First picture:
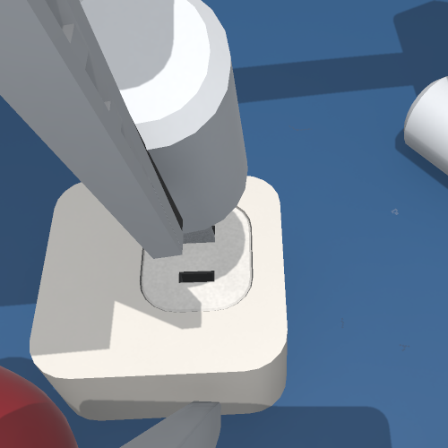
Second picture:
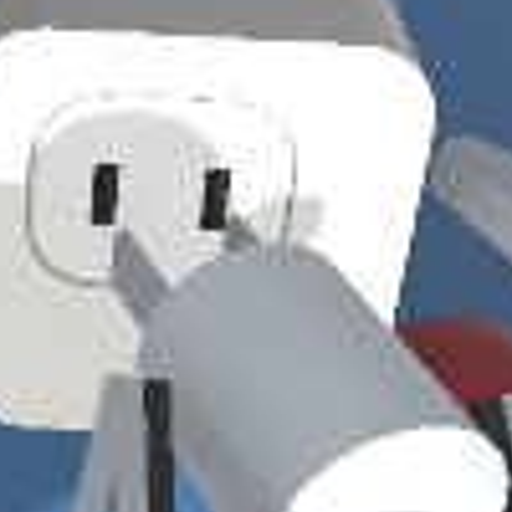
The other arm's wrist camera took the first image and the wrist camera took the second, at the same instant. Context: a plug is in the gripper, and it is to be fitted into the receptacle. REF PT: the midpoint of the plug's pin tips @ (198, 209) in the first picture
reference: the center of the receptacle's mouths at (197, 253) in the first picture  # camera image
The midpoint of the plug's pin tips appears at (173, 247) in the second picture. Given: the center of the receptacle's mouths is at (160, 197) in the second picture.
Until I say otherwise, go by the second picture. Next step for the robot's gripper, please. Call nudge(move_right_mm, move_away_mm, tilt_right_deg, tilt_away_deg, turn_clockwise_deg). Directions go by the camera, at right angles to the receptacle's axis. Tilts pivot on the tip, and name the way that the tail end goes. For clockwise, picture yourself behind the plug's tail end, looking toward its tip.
nudge(-1.0, 1.9, -19, -5, 0)
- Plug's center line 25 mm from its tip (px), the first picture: (174, 151)
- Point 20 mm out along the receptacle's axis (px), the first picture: (184, 191)
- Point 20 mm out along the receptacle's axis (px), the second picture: (167, 285)
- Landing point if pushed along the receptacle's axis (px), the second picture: (167, 181)
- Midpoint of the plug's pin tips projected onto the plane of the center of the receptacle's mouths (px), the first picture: (206, 255)
